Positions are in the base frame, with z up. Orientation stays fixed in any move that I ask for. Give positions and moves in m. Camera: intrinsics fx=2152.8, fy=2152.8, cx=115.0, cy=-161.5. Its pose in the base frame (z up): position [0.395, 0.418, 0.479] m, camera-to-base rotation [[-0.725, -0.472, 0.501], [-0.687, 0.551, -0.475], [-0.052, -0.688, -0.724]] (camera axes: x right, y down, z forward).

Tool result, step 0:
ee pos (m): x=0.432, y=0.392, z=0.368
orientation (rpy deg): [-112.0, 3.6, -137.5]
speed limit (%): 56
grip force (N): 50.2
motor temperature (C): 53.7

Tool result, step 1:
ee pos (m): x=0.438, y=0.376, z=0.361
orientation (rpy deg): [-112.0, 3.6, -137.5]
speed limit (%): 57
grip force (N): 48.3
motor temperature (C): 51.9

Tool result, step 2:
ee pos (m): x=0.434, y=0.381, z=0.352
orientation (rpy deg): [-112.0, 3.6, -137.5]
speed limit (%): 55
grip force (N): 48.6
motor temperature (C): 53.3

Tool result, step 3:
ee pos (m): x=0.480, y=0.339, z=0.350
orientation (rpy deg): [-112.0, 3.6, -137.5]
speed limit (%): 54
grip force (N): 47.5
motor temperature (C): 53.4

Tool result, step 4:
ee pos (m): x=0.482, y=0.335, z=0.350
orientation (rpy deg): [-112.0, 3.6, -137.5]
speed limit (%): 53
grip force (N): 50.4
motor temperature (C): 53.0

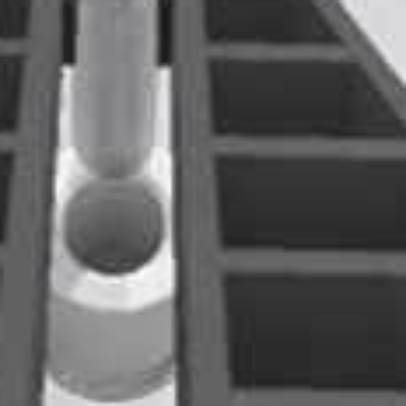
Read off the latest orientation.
[-112.0, 3.6, -137.5]
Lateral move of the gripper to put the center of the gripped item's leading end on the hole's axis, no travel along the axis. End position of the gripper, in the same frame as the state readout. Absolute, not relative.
x=0.477, y=0.340, z=0.348
